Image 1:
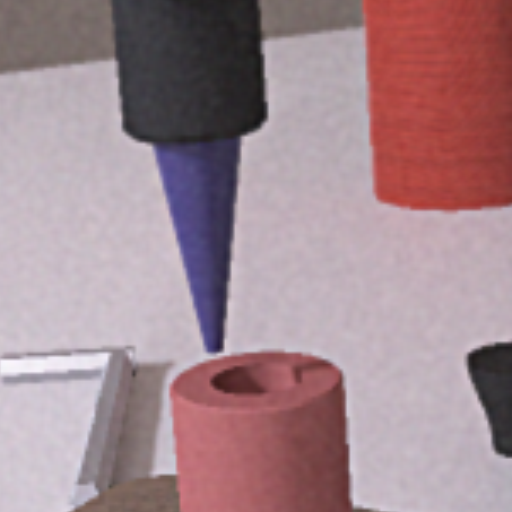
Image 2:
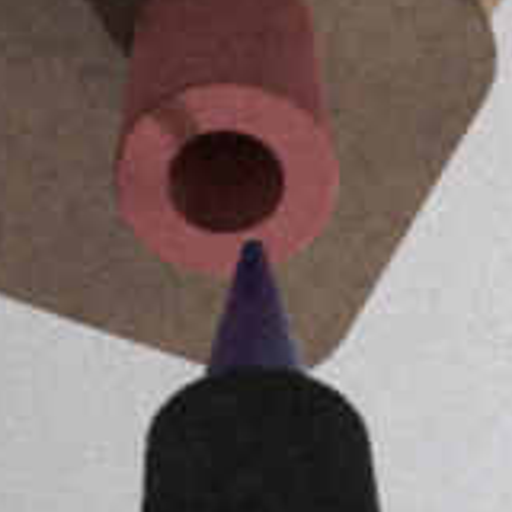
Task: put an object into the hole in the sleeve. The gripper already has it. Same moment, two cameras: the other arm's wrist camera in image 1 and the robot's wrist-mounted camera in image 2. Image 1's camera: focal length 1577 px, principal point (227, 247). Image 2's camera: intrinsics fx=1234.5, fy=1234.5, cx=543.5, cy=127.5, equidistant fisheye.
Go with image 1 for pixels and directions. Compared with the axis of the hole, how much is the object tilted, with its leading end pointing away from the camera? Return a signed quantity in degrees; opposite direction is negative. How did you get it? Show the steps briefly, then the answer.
If it were straight, the object would be seen about 72° from end-on
It's seen about 73° from end-on
Its rear end leans 73 - 72 = 1° away from the camera, so its leading end points toward the camera
Answer: -1
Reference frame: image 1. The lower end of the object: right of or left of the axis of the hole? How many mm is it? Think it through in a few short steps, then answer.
Leading end at (214, 350), hole at (256, 378)
Gap along the axis ≈ 4.4 mm
Pushed straight in, it lands at (217, 386)
Its miss has a component of 39.5 px left
Scale that way ≈ 8.56 px/mm
Offset = 39.5 / 8.56 = 4.6 mm
Answer: Left, 4.6 mm
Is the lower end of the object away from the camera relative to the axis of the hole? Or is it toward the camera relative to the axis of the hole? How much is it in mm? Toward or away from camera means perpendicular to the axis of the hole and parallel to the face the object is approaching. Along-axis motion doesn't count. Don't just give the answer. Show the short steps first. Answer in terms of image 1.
Image 1: leading end at (214, 350), hole at (256, 378)
Image 2: leading end at (253, 249), hole at (225, 183)
Let g be the gap along the axis, d the offset away from image 1's camera, and s the offset to the right in image 1
s ≈ -4.6 mm
In image 1 it looks 3.5 mm out along the axis: 0.94 g + 0.33 d = 3.5
In image 2 it looks 2.4 mm across the axis (right is positive): -0.98 d - 0.18 s = 2.4
Solving: g = 4.3 mm, d = -1.6 mm
Answer: Toward, 1.6 mm
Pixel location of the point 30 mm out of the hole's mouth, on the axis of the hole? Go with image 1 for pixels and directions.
(237, 127)
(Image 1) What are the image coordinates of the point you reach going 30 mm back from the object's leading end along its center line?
(192, 93)
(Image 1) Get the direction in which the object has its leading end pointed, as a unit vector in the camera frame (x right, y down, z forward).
[0.08, 0.97, 0.23]
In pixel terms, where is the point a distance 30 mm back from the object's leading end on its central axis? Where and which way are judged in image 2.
(259, 487)
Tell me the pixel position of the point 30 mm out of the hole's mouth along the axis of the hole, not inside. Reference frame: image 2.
(229, 399)
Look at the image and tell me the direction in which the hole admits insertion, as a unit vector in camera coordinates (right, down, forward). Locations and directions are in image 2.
[-0.23, -0.47, 0.86]
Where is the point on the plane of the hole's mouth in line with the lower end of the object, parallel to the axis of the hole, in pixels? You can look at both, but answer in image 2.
(251, 223)
